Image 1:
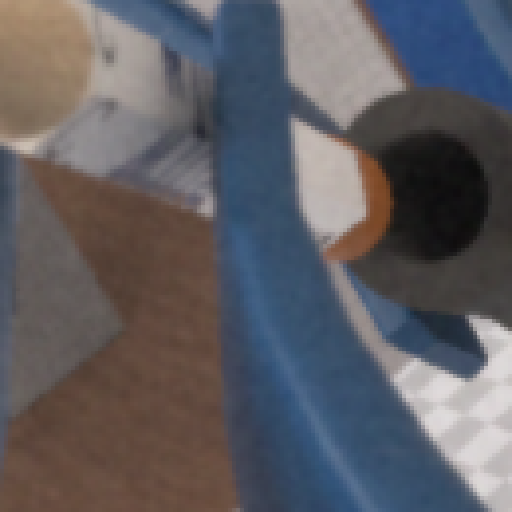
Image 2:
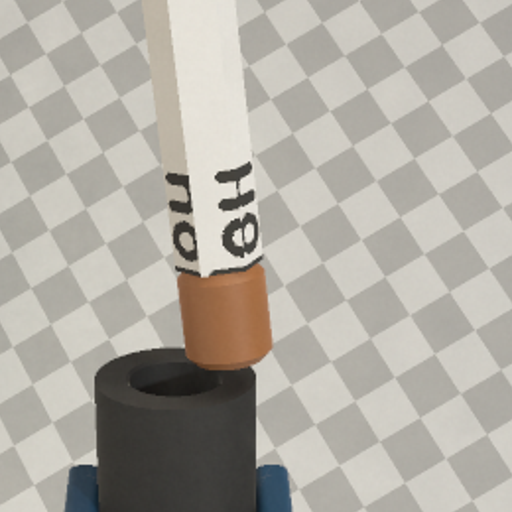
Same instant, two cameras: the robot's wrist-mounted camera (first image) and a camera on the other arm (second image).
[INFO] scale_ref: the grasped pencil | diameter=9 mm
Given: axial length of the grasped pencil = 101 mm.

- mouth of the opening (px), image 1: (428, 196)
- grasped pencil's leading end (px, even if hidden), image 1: (336, 203)
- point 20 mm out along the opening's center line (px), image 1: (352, 176)
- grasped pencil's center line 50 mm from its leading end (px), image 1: (184, 135)
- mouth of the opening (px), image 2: (175, 376)
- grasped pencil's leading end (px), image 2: (230, 358)
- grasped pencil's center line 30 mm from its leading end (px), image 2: (196, 69)
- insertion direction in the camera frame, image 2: [0.02, 0.96, 0.27]
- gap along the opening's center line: 3 mm
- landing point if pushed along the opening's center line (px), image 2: (230, 387)
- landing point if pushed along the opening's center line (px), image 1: (348, 206)
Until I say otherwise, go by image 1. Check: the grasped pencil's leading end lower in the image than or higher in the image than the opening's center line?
lower
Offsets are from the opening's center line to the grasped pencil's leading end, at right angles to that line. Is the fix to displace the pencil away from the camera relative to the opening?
No
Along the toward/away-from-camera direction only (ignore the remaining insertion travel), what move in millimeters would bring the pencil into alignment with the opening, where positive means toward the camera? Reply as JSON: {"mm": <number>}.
{"mm": 6}
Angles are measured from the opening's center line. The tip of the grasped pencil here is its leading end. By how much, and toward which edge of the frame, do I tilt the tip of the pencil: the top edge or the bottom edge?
2° toward the top edge
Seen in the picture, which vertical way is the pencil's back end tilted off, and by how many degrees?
Up, 2°
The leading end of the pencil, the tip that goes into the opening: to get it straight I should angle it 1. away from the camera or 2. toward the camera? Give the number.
2
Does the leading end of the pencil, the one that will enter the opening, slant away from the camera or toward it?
away
